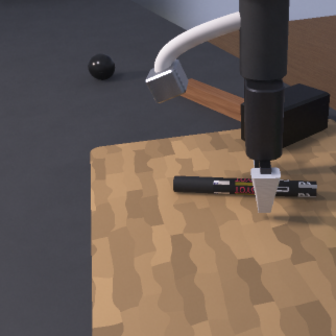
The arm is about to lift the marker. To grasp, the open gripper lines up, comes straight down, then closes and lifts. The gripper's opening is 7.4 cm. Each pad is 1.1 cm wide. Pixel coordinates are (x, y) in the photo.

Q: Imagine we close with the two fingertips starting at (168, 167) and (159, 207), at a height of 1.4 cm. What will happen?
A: The fingers miss it, and close on air.
